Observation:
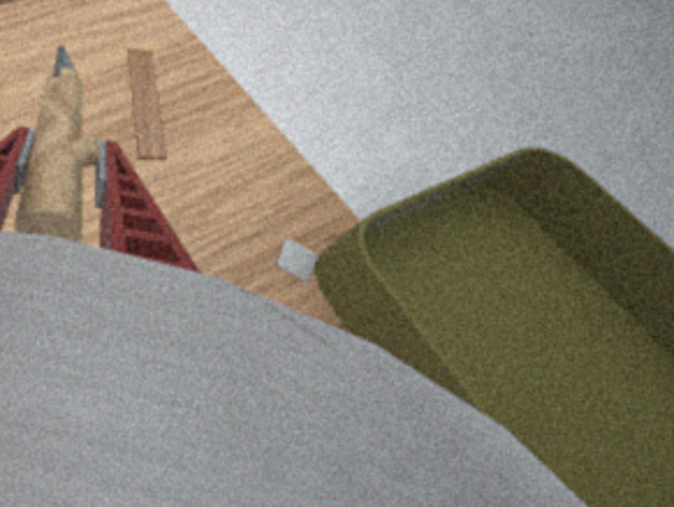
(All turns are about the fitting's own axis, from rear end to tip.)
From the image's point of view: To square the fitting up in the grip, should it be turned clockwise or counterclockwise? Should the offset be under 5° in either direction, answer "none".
clockwise
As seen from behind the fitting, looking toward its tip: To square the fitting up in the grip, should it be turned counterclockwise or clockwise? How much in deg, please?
clockwise, 27°
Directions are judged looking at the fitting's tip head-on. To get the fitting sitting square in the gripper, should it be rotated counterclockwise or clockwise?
counterclockwise
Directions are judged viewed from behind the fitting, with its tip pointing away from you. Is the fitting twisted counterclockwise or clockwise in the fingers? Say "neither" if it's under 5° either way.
counterclockwise
